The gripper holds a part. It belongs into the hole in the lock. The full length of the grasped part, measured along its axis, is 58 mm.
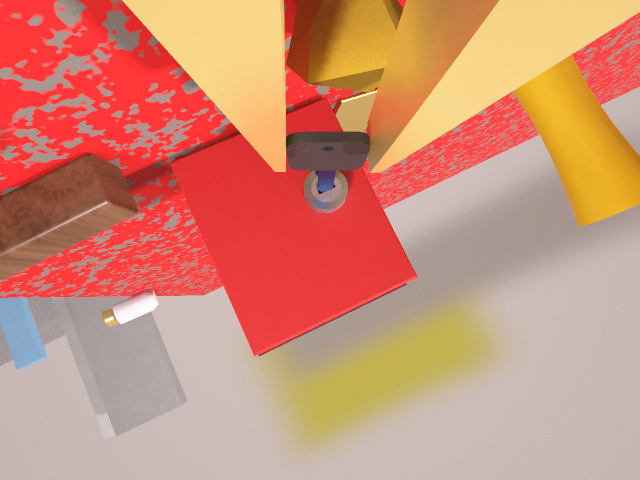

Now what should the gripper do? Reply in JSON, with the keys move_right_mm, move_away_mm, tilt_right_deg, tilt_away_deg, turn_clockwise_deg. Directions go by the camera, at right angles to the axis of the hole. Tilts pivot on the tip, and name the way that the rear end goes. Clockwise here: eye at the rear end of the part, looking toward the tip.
{"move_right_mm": 1.0, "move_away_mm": 2.6, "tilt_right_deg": 1, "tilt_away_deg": 1, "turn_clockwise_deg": -24}
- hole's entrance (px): (326, 187)
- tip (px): (323, 188)
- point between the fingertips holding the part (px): (327, 148)
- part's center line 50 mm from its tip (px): (327, 146)
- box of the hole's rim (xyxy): [316, 181, 335, 194]
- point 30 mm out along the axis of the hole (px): (330, 165)
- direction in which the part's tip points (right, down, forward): [-0.02, 0.16, 0.99]
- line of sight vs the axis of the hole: 17°
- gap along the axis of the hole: 6.3 mm
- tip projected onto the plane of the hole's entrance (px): (322, 192)
